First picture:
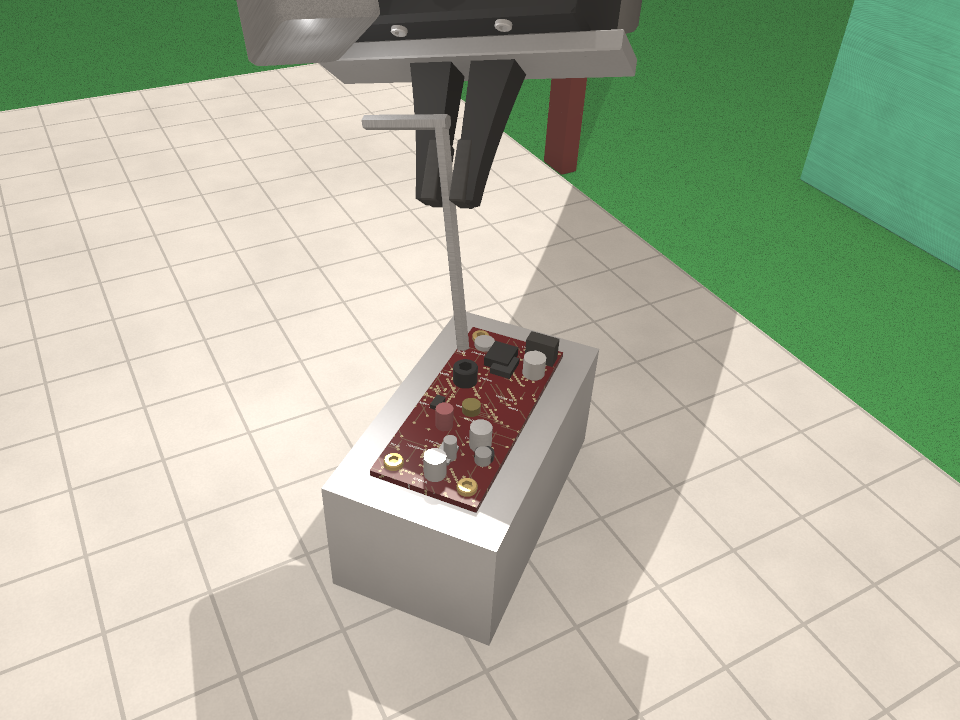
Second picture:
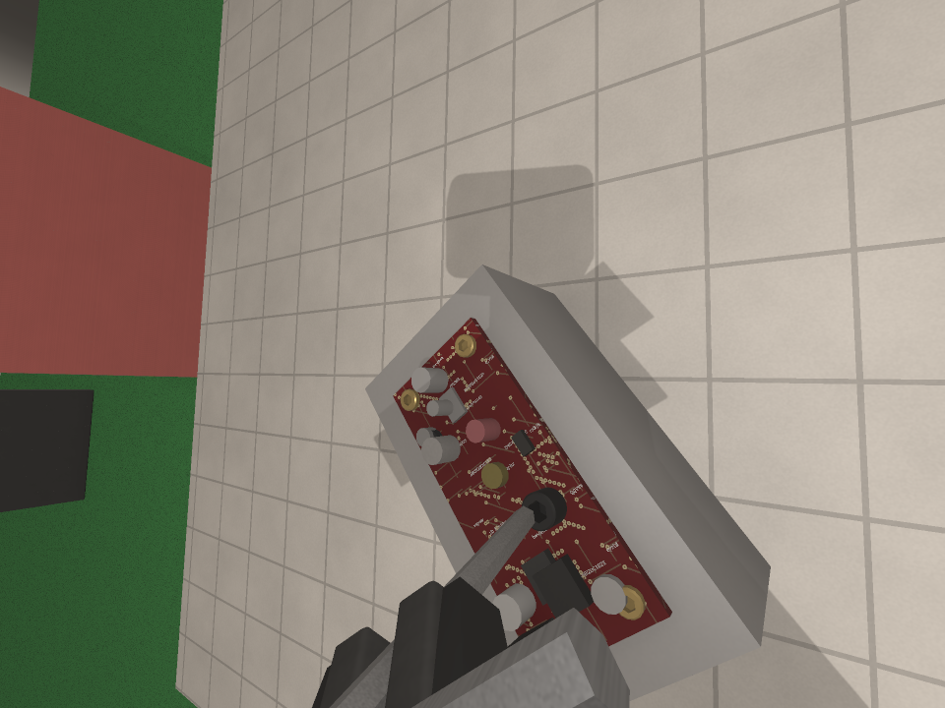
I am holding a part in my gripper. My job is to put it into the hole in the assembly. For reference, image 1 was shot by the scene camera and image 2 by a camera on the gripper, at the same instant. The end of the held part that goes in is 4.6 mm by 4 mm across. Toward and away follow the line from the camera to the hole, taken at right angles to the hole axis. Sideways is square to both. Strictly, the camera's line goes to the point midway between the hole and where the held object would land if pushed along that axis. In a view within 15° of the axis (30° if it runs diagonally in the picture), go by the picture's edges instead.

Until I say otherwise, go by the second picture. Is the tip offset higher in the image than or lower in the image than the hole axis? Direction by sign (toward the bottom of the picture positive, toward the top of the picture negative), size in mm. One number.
-0.2
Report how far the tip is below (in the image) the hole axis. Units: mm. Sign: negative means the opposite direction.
-0.2
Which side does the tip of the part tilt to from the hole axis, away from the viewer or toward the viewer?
away
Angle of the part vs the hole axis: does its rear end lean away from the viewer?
no
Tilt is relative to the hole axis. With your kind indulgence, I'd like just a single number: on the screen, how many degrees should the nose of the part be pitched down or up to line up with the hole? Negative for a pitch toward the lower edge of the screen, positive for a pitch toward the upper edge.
-8°
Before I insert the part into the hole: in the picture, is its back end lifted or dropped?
Dropped
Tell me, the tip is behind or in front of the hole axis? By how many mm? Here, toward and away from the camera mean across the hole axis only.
in front, 1.1 mm
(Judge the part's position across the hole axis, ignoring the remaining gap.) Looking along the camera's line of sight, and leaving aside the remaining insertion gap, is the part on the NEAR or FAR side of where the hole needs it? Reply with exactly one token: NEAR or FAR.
NEAR
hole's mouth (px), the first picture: (465, 366)
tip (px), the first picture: (463, 348)
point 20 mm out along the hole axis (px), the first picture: (467, 318)
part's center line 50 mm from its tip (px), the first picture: (448, 202)
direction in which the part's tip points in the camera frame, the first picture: [0.08, 0.90, 0.44]
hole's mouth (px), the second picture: (537, 511)
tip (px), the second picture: (525, 516)
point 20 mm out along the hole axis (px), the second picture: (488, 534)
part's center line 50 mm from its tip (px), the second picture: (416, 646)
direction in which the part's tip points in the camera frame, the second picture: [0.34, 0.07, 0.94]
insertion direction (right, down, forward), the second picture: [0.57, 0.08, 0.81]
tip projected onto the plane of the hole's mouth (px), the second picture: (540, 509)
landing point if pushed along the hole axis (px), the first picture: (462, 365)
